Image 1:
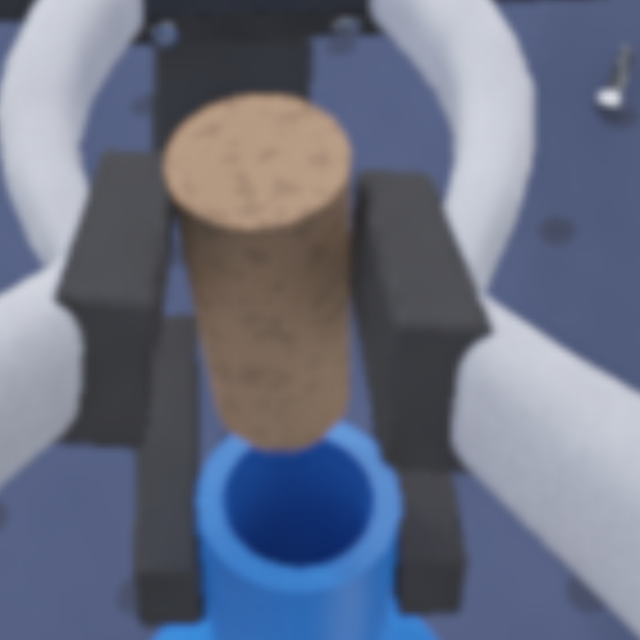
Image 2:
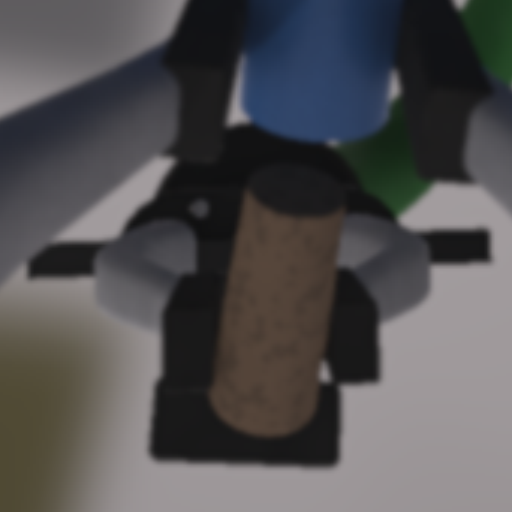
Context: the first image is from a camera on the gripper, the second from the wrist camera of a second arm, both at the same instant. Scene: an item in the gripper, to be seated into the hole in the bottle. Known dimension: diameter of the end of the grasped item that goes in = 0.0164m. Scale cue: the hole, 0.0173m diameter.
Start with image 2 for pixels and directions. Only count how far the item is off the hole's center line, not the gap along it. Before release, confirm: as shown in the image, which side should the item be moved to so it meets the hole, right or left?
Right

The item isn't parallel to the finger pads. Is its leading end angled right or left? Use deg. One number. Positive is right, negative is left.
+8

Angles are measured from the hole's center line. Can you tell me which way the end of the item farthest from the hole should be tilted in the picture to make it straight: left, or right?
Right

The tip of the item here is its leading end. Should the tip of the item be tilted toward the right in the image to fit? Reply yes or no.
no

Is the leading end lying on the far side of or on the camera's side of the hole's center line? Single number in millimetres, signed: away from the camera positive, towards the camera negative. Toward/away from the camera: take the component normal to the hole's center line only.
-6.6

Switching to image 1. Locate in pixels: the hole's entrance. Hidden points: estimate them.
[298, 498]

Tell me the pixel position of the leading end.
[282, 393]

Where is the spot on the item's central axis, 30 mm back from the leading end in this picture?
[262, 210]

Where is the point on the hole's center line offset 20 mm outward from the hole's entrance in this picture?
[299, 393]

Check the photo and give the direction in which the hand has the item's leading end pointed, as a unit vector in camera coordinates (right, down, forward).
[0.09, 0.73, 0.67]

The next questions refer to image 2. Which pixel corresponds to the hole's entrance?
[313, 104]

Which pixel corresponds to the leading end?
[297, 190]

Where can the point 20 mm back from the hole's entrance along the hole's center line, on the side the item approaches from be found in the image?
[301, 219]

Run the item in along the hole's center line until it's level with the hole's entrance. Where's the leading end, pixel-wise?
[303, 124]

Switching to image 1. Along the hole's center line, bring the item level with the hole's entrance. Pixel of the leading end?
[282, 449]
